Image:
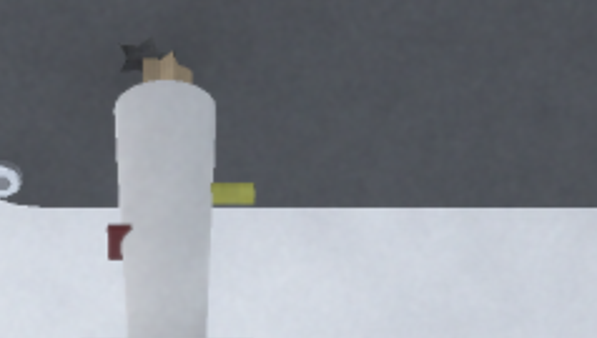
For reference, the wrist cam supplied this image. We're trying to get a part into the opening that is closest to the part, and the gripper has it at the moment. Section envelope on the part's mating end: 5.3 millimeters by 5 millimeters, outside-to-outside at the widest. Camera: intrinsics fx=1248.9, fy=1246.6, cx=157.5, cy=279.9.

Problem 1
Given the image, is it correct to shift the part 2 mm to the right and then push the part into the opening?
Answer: No. That move goes the wrong way. Move the part 2 mm to the left. Then slide it straight in.
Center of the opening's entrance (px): (143, 58)
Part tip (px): (165, 69)
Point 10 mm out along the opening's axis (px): (142, 122)
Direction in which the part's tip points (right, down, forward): [0.00, -0.76, 0.65]
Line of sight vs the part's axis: 40°
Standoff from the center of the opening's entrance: 2 mm
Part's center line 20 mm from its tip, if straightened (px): (165, 208)
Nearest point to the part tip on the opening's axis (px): (143, 70)
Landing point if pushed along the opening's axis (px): (165, 57)
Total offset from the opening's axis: 2 mm
